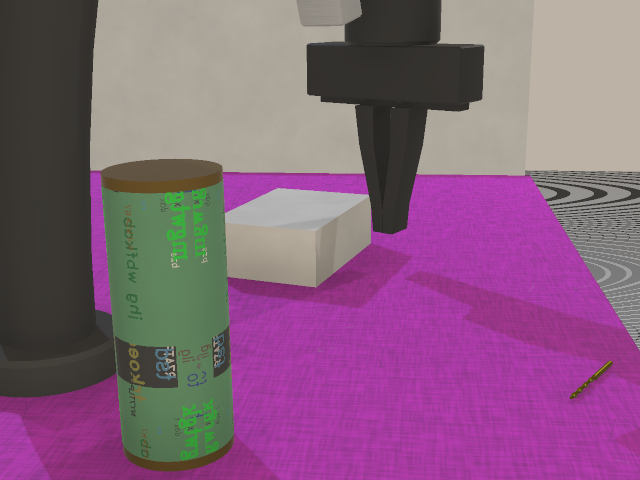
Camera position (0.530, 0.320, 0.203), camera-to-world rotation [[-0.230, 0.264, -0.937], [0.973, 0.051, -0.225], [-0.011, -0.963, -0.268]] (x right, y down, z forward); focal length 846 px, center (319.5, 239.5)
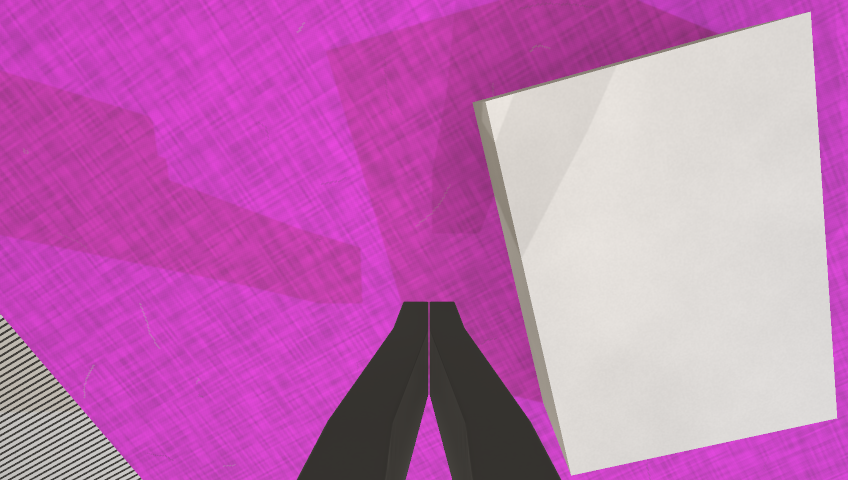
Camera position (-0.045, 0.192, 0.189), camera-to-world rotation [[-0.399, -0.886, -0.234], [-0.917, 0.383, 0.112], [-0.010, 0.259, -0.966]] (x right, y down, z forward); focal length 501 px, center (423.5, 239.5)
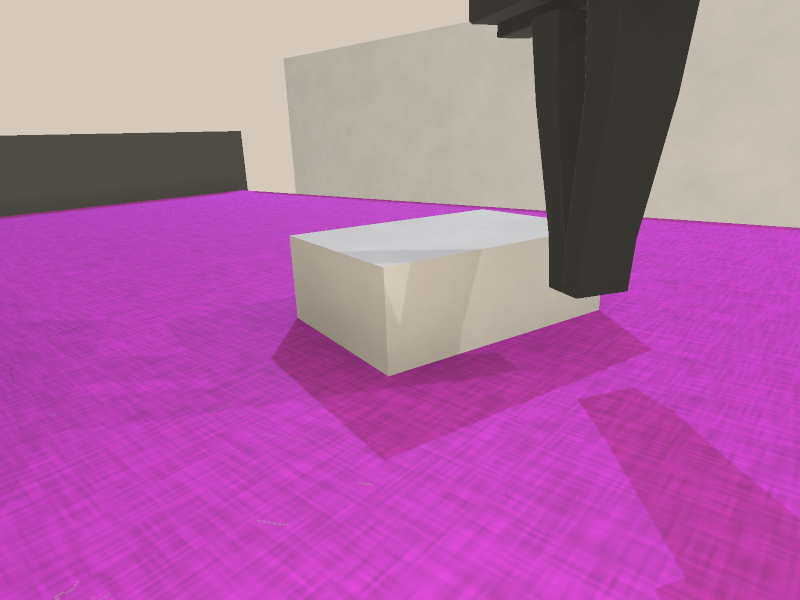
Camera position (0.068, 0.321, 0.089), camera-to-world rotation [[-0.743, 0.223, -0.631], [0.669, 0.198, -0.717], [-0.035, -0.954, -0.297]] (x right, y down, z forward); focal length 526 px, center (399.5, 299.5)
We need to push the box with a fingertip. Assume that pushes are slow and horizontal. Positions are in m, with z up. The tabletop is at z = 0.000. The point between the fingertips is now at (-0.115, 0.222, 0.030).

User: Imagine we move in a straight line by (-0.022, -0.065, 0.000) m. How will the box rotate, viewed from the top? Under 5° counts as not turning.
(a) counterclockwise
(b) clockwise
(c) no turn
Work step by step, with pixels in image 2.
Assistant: The push goes from (428, 332) to (627, 317).
In image 2, it goes mostly right.
The center of mass is at (646, 252). Projected to the push's height, it's at (656, 259).
The push's line passes below the center of mass.
Pushing right, below the center of mass, turns it counterclockwise.
Answer: a
